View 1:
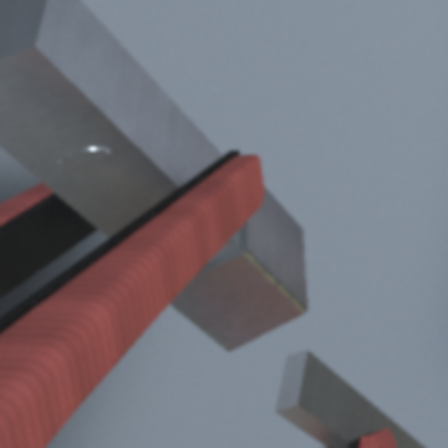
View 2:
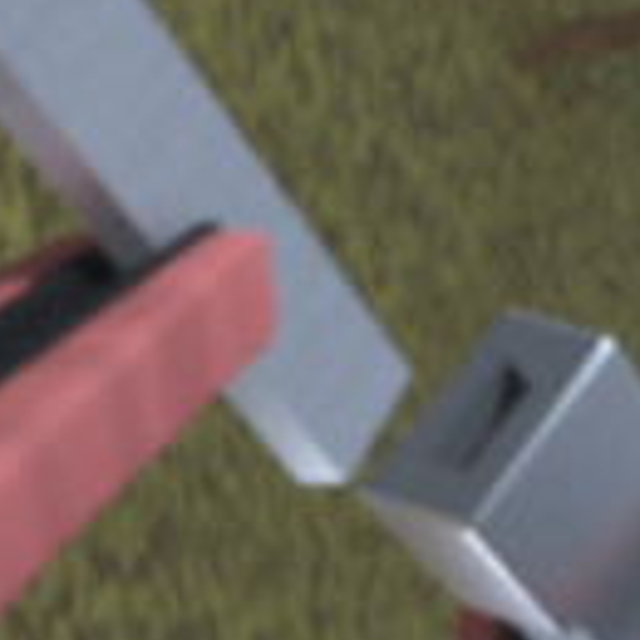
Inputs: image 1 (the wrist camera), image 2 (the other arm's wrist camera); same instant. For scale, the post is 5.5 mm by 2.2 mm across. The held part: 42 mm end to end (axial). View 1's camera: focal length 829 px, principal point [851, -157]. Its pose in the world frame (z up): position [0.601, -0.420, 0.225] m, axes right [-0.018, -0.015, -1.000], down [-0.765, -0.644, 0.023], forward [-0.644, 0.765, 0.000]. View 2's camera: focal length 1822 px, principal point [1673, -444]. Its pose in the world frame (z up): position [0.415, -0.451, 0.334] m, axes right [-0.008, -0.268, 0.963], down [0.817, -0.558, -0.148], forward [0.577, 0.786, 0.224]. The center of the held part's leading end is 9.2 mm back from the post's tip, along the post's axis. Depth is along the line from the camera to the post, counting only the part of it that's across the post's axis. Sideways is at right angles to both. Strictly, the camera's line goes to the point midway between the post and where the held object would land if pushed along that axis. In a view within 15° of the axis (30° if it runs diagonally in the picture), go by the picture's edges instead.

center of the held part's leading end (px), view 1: [267, 287]
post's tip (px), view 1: [291, 380]
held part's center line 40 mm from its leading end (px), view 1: [15, 44]
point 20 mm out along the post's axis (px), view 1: [191, 304]
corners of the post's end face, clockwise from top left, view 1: [286, 356], [307, 349], [297, 405], [275, 412]
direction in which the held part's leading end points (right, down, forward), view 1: [0.05, 0.79, 0.61]
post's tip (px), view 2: [357, 427]
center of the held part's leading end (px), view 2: [487, 412]
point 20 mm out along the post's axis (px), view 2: [510, 624]
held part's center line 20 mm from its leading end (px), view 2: [623, 577]
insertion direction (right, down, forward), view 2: [0.00, -0.82, -0.58]
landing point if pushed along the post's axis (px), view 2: [418, 314]
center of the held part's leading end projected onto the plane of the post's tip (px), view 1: [306, 321]
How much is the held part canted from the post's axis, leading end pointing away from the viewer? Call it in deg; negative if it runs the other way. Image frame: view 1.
-2.4
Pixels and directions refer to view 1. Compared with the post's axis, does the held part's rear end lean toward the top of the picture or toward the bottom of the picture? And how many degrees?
up, 1.4°
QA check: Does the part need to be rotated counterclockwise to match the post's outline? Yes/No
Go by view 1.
No
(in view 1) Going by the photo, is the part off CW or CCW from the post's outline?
It's off 14.5° CCW.
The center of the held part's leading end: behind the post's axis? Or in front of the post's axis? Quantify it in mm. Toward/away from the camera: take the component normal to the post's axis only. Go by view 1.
behind, 3.9 mm
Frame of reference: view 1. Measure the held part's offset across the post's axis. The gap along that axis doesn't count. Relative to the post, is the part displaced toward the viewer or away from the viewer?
Away from the viewer
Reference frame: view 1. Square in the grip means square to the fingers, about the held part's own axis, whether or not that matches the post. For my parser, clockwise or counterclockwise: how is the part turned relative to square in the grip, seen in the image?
counterclockwise
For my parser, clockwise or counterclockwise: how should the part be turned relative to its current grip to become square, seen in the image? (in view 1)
clockwise
